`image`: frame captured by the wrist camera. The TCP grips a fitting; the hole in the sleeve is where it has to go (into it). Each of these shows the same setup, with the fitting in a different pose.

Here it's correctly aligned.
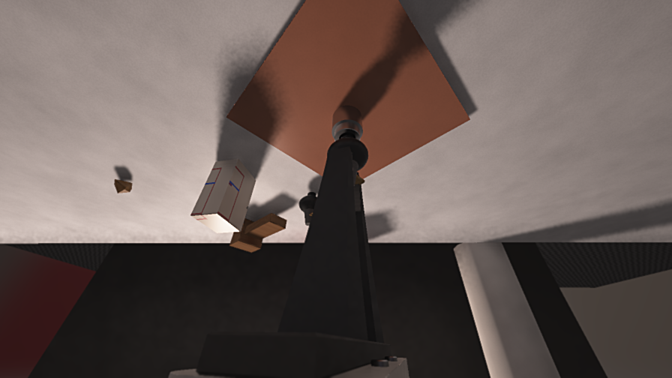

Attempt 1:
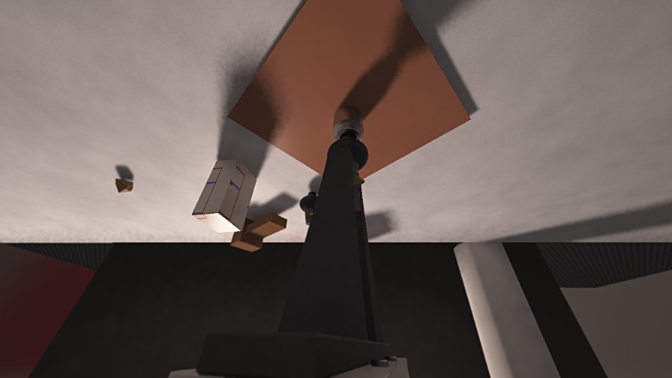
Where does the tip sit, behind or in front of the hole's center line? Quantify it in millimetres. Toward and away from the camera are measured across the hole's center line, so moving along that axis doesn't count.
0.1 mm in front

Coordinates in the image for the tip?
(347, 140)

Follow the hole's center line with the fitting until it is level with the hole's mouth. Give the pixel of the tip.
(347, 138)

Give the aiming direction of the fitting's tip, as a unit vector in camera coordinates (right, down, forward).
[0.03, -0.81, 0.58]
